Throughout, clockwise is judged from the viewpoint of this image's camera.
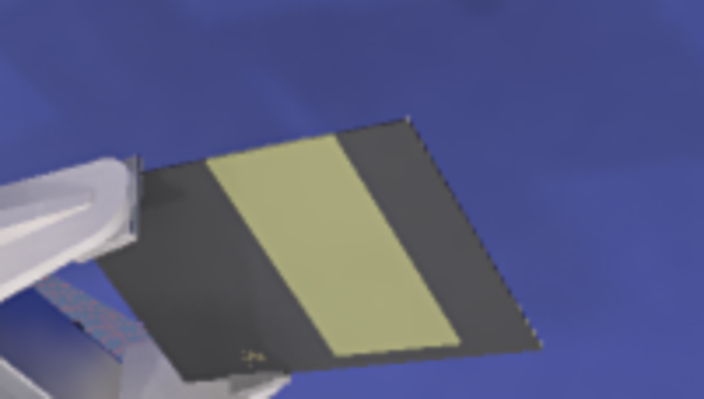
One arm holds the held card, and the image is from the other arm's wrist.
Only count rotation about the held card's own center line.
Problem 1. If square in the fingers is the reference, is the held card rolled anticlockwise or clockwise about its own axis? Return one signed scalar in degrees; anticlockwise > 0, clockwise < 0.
-14.5
